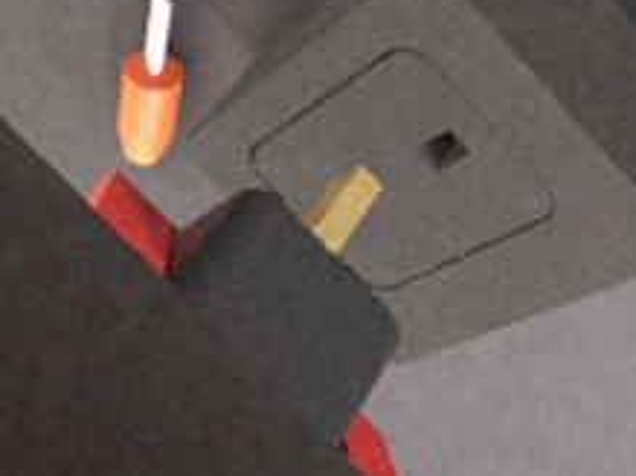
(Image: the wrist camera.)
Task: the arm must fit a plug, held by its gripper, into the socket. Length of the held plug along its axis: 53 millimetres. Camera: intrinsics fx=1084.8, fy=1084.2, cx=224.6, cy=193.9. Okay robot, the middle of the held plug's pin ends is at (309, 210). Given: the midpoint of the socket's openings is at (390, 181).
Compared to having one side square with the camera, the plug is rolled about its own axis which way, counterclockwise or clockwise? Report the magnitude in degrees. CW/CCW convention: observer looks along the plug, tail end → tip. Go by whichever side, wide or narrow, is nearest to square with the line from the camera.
clockwise, 16°
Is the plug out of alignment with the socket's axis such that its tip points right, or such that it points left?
right
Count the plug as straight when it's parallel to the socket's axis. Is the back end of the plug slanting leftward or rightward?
It slants leftward.
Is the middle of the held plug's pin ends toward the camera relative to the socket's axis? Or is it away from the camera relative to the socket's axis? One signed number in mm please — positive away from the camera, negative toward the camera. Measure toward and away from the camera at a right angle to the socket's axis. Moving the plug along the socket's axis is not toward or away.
-1.2
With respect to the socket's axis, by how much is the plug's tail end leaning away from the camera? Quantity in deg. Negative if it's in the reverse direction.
1
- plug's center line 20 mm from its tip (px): (237, 307)
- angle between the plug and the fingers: 43°
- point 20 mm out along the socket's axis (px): (334, 270)
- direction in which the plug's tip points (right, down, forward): [0.51, -0.61, 0.61]
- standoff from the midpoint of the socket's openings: 14.5 mm
